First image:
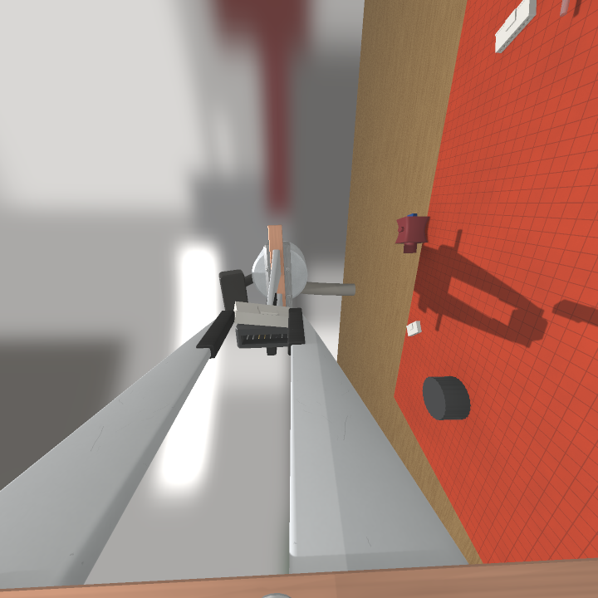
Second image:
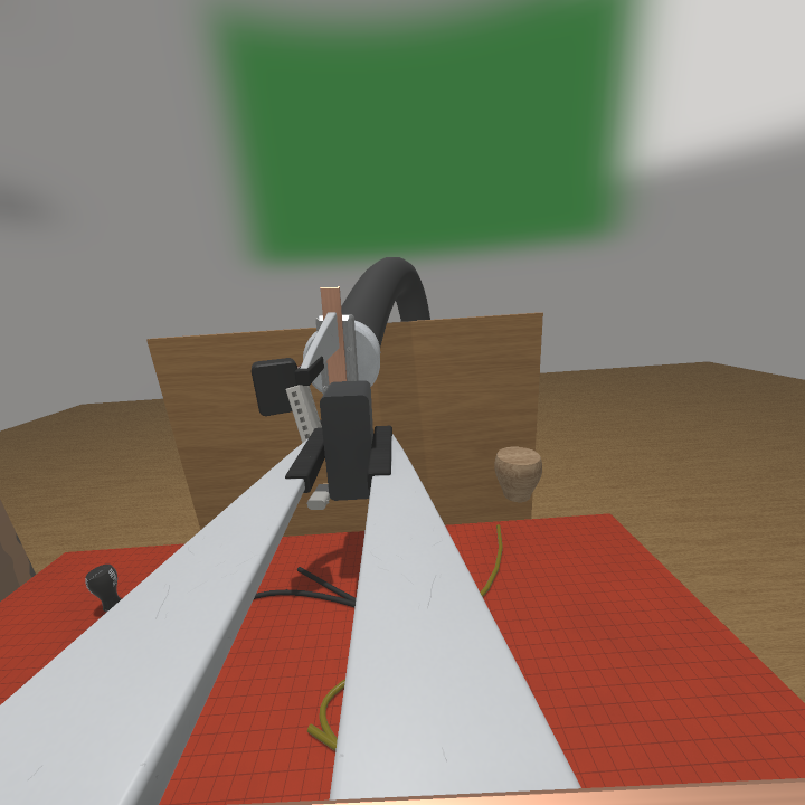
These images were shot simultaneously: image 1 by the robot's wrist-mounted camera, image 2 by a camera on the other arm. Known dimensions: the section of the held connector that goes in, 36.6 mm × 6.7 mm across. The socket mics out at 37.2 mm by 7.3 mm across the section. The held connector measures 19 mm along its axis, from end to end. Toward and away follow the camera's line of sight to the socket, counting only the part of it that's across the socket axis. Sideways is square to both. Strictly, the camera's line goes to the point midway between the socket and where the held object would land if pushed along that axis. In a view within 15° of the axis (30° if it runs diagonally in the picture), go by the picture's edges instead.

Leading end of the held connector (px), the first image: (262, 308)
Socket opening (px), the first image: (267, 339)
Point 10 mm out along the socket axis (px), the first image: (265, 346)
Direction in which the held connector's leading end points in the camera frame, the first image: [-0.30, -0.32, 0.90]
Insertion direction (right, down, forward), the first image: [-0.03, -0.32, 0.95]
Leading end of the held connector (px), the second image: (303, 423)
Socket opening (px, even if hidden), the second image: (355, 426)
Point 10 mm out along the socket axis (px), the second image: (357, 419)
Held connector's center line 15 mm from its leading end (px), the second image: (311, 421)
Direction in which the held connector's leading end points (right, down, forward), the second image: [0.04, 0.02, -1.00]
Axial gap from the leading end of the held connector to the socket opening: 5 mm
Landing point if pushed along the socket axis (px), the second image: (301, 427)
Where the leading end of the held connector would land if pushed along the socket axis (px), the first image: (263, 306)
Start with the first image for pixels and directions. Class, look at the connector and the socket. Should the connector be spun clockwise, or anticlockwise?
anticlockwise
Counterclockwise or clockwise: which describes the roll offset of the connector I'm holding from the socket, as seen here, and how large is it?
Clockwise, 14°.
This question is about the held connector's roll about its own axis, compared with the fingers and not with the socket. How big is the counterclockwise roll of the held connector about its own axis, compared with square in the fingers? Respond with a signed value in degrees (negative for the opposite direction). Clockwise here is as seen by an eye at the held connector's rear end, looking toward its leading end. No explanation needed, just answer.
-15
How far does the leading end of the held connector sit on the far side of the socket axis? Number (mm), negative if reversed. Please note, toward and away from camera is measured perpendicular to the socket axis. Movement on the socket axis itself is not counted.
-24
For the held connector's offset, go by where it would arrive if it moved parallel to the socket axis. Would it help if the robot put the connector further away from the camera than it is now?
Yes
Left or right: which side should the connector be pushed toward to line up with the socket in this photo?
right
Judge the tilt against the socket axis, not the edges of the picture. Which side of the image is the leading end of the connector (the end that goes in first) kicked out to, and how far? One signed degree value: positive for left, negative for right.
15°
